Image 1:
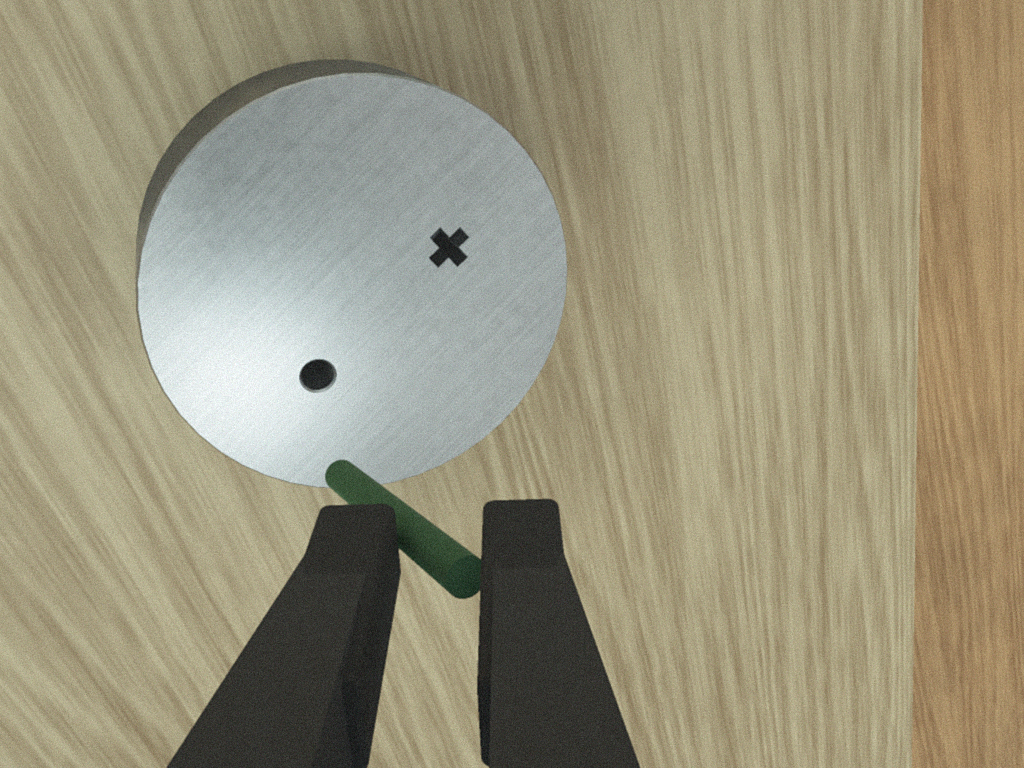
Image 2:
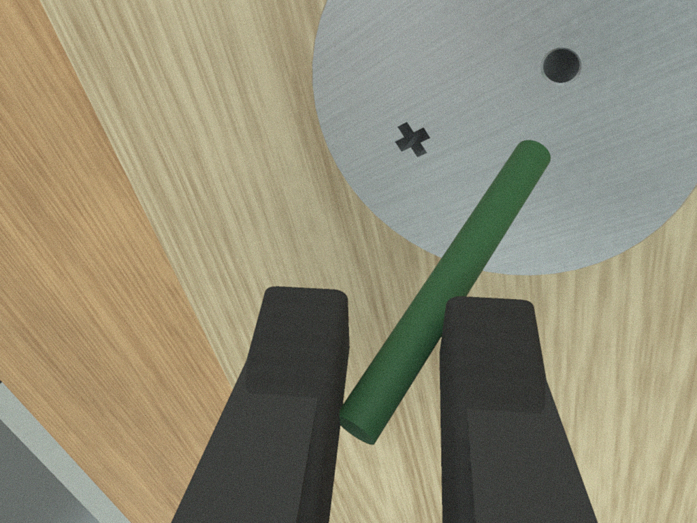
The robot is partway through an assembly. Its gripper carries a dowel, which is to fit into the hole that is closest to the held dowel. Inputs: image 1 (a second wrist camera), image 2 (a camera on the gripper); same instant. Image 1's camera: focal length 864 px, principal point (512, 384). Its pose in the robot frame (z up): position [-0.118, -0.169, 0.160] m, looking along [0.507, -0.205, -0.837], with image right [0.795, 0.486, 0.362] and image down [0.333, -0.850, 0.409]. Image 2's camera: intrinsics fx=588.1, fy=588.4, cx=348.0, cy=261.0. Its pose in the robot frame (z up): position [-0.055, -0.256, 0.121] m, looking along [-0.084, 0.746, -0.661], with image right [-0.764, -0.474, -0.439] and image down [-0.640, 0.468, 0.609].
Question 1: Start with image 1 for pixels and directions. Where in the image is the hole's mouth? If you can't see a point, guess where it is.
(318, 376)
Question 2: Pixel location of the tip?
(340, 475)
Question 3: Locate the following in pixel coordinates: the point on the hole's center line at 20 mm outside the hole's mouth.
(340, 428)
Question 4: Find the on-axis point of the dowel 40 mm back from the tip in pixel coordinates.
(460, 572)
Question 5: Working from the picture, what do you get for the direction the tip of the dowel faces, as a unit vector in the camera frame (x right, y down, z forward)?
[-0.48, -0.16, 0.86]
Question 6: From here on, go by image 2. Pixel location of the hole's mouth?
(560, 67)
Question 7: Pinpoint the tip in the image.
(533, 154)
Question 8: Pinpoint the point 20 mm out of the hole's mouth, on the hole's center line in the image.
(532, 122)
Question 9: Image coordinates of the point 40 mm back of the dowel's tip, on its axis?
(362, 417)
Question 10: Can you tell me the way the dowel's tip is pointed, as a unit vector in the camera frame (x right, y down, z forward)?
[0.55, -0.72, 0.43]
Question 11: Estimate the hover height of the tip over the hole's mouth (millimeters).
31 mm
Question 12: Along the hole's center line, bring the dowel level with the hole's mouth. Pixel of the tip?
(577, 60)
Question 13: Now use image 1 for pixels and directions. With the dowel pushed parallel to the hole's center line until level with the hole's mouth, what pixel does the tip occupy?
(305, 386)
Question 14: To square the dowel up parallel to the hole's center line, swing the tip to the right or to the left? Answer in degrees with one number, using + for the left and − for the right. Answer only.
-11
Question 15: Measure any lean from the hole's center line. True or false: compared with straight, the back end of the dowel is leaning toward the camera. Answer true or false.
true
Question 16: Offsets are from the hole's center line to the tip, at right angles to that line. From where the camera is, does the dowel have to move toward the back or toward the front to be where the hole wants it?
front
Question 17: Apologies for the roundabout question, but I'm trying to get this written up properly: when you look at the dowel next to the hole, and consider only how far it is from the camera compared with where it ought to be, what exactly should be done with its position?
Move it closer to the camera
